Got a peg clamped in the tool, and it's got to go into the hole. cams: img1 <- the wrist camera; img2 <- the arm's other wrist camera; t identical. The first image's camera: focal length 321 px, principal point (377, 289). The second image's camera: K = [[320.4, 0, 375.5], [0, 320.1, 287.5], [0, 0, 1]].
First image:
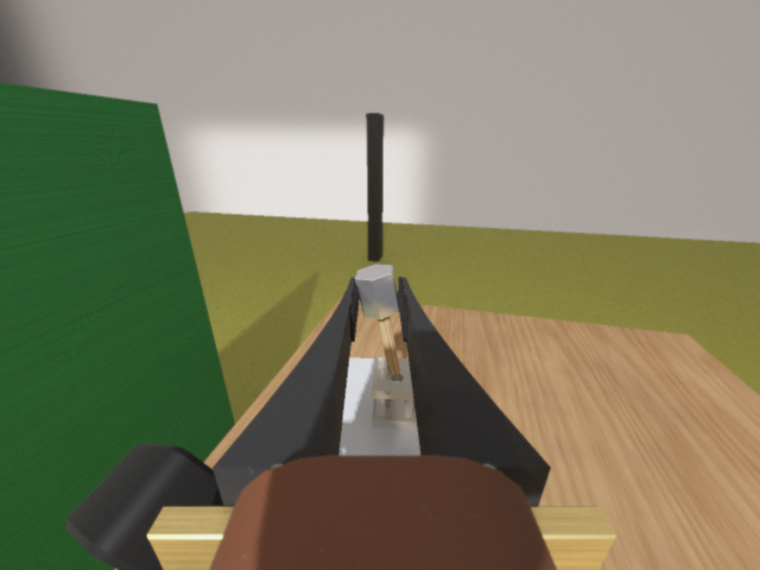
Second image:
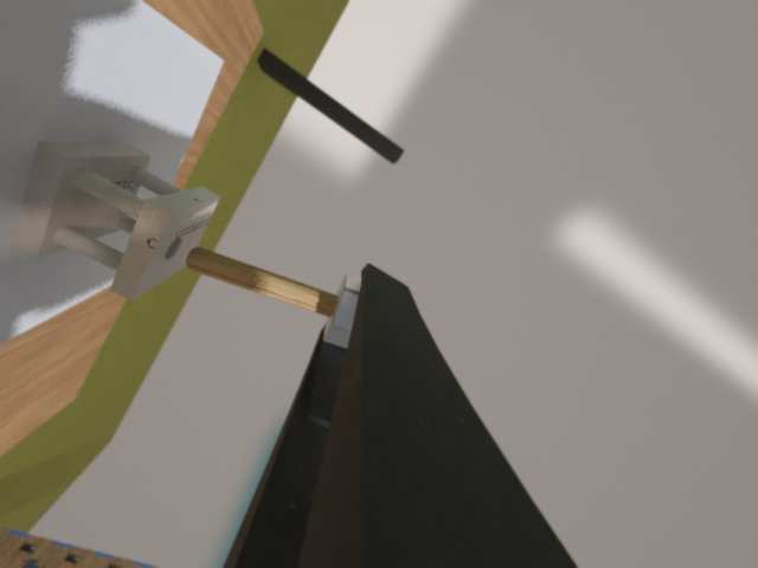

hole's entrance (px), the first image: (397, 377)
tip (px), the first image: (394, 372)
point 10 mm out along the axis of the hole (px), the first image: (397, 364)
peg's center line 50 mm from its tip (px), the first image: (379, 299)
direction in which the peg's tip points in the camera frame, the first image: [0.19, 0.90, 0.41]
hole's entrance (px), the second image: (173, 248)
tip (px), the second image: (191, 257)
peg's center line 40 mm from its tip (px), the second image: (323, 303)
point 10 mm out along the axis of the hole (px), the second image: (207, 265)
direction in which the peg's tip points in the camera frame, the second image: [-0.92, -0.34, -0.19]
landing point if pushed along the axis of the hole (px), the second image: (171, 246)
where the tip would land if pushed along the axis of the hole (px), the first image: (394, 380)
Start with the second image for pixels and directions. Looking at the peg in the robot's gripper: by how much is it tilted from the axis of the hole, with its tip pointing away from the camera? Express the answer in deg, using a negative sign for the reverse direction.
6
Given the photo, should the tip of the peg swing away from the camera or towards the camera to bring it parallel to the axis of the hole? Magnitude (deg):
towards, 6°
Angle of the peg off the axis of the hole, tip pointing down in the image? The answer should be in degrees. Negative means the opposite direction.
9
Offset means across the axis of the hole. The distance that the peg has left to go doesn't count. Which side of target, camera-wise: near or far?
Near.
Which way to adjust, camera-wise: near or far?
Far.
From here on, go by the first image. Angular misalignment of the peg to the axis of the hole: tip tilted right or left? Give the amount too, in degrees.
right, 11°
